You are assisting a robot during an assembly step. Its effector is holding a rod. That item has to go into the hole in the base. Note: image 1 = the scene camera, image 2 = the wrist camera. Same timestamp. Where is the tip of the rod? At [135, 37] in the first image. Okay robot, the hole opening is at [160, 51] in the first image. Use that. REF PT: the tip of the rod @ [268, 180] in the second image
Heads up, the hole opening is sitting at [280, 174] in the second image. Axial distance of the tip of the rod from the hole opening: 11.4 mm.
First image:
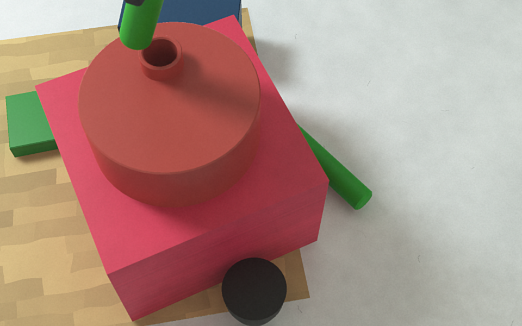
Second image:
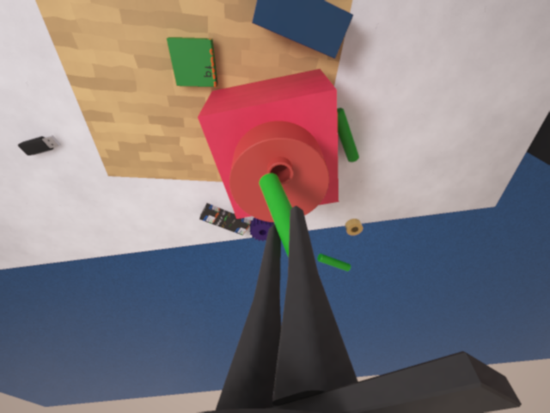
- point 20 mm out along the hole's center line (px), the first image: [154, 24]
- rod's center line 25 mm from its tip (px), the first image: [143, 6]
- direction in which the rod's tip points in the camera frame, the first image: [-0.30, 0.39, 0.87]
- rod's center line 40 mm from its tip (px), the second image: [285, 218]
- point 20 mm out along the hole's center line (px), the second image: [281, 188]
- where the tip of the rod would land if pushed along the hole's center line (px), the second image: [268, 172]
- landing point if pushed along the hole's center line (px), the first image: [138, 52]
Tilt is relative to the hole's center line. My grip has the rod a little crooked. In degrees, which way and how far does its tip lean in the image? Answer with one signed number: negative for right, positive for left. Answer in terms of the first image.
15°
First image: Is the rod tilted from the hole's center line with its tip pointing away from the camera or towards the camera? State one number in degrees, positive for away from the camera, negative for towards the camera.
8
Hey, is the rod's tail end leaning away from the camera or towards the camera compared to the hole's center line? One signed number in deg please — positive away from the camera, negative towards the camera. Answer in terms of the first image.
-8
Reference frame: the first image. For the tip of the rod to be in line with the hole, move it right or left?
right
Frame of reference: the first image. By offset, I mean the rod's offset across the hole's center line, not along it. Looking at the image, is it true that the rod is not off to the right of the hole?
Yes
